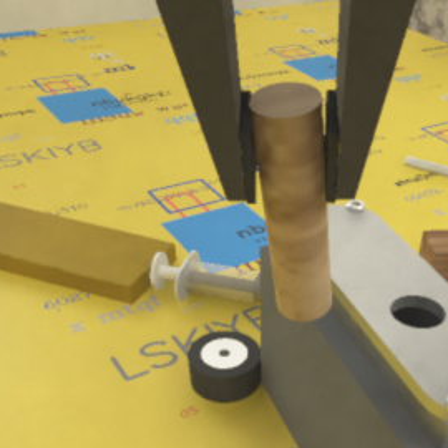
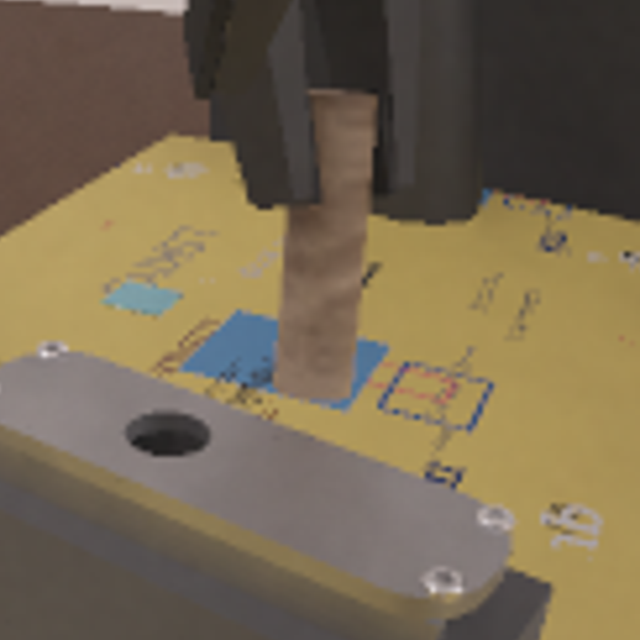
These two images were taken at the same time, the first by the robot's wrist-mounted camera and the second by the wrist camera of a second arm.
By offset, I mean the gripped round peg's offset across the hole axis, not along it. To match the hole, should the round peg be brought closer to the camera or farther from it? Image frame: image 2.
Closer

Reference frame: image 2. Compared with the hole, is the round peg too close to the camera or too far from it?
Too far

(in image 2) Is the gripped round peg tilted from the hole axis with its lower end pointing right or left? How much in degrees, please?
0.7 degrees left

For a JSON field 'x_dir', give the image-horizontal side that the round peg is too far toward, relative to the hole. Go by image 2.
right

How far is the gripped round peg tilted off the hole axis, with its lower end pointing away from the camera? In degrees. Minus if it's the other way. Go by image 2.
-9.8

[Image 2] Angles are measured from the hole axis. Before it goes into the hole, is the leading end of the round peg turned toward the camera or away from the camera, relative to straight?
toward
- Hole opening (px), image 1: [417, 311]
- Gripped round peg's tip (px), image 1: [304, 302]
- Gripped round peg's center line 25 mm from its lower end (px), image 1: [297, 228]
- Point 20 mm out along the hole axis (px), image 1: [430, 250]
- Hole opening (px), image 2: [168, 433]
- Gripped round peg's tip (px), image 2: [312, 388]
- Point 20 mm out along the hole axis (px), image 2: [170, 336]
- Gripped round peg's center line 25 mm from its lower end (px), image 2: [323, 264]
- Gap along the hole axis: 1 mm
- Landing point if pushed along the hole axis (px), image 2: [311, 394]
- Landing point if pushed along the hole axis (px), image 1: [304, 306]
